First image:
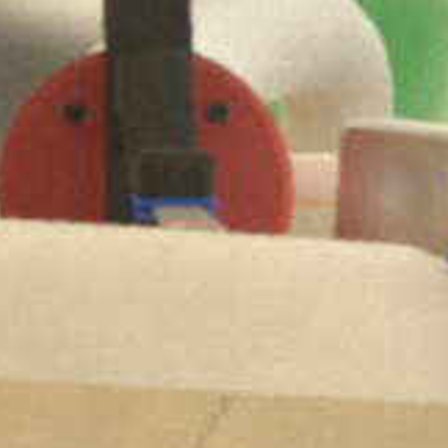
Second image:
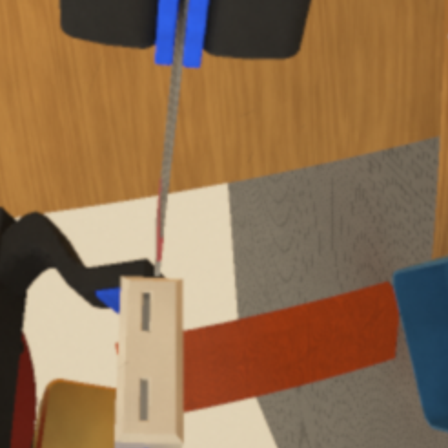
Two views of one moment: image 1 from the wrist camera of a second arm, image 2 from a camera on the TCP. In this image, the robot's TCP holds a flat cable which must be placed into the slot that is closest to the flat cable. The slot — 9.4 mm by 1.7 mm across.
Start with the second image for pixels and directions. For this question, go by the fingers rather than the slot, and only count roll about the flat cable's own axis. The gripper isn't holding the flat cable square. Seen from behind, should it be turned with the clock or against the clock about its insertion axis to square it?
It should be turned with the clock.
